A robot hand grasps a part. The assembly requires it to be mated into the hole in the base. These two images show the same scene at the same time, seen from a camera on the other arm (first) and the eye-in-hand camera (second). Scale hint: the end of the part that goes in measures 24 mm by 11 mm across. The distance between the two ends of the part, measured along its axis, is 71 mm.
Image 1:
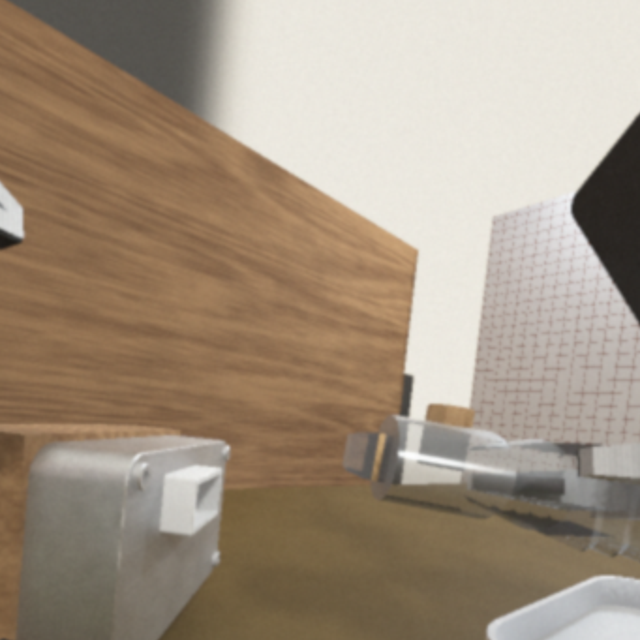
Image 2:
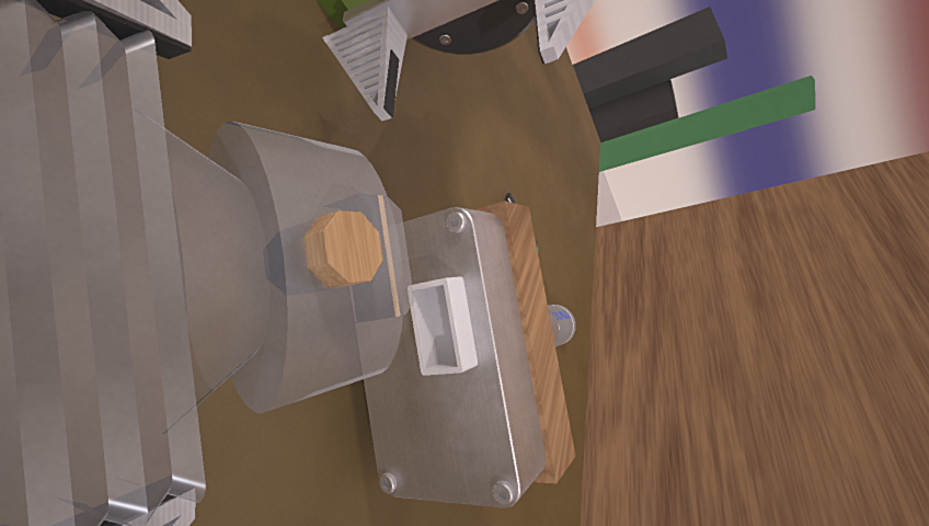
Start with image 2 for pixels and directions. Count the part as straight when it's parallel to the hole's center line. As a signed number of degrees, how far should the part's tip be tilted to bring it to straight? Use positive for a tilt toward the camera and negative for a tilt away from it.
-4°
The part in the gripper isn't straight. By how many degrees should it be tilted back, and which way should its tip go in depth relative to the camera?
4°, tip away from the camera
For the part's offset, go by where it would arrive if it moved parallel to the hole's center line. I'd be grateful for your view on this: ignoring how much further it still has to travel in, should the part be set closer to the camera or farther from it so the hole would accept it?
farther
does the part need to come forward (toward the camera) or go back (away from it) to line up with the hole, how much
back, 20 mm
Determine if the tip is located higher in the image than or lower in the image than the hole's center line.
Higher
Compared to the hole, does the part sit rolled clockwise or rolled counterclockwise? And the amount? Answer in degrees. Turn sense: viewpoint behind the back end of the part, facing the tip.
Clockwise, 1°
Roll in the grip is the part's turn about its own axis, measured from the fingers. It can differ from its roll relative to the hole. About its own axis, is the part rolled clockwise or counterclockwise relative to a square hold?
Counterclockwise
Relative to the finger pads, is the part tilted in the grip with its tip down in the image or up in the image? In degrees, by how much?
Up, 2°
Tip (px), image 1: x=347, y=450
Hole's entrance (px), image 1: x=208, y=498
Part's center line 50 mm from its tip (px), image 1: x=543, y=485
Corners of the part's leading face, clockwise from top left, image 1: x=348, y=433, x=352, y=433, x=345, y=470, x=342, y=464
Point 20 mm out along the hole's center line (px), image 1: x=271, y=506
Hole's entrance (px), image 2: x=433, y=327
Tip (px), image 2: x=392, y=259
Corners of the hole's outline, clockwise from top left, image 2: x=411, y=290, x=443, y=284, x=457, y=367, x=424, y=369
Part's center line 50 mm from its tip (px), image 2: x=102, y=270
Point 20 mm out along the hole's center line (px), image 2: x=392, y=338
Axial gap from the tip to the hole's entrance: 40 mm
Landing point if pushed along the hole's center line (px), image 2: x=480, y=257
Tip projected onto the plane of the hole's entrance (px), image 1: x=197, y=434
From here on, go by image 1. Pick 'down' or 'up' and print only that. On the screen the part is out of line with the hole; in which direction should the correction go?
down
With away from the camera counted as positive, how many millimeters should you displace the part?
21 mm
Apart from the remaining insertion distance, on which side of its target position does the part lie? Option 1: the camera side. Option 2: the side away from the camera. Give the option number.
1
